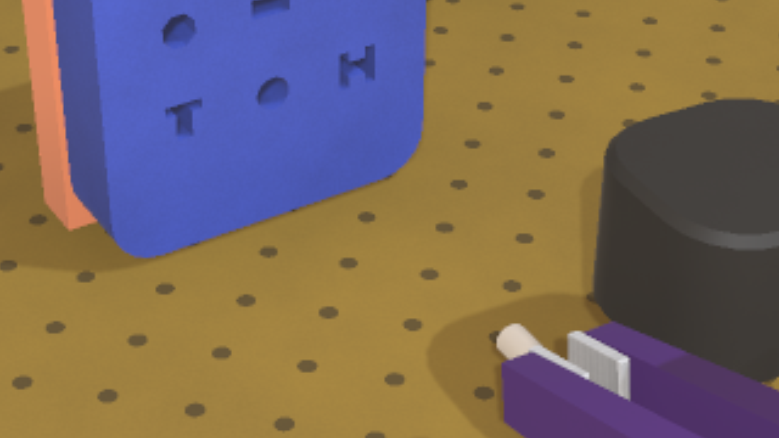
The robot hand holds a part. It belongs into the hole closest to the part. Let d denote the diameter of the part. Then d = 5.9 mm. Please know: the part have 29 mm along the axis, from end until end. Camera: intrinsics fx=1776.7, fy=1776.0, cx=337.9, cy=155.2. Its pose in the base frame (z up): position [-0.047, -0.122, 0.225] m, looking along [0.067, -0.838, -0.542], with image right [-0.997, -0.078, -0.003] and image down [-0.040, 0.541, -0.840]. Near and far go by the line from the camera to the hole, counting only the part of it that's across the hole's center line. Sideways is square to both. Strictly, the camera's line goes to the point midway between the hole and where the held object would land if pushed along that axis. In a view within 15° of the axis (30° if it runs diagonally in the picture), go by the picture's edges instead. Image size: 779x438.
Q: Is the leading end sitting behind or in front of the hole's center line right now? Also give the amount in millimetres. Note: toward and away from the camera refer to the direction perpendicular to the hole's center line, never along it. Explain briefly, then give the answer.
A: Leading end at (510, 337), hole at (273, 93)
Gap along the axis ≈ 87.2 mm
Pushed straight in, it lands at (268, 118)
Its miss has a component of 12.8 px away from the viewer
Scale that way ≈ 3.54 px/mm
Offset = 12.8 / 3.54 = 3.6 mm
So: 3.6 mm behind
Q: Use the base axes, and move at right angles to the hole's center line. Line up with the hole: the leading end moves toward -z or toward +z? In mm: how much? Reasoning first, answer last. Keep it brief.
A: Move toward the bottom of the picture ≈ -4.6 mm, along [0.63, 0.46, -0.62]
Move away from the viewer ≈ -3.6 mm, along [-0.50, -0.36, -0.78]
z: -4.6 × -0.62 + -3.6 × -0.78 = 5.7 mm
So: 5.7 mm +z
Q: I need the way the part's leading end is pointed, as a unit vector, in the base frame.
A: [0.57, -0.82, 0.04]
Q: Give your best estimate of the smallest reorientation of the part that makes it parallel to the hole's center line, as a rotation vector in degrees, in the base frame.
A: [2, 1, 1]
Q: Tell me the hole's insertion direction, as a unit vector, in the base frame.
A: [0.59, -0.81, 0.00]
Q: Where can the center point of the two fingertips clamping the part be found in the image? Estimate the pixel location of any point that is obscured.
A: (553, 367)
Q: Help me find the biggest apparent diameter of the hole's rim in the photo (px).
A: 37
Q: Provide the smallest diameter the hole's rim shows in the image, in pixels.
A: 27
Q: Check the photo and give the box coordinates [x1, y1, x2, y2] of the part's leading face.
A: [496, 323, 523, 351]
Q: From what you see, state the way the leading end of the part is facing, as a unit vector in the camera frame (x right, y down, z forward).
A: [-0.50, -0.50, 0.71]
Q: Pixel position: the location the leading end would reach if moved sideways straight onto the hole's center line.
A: (517, 309)
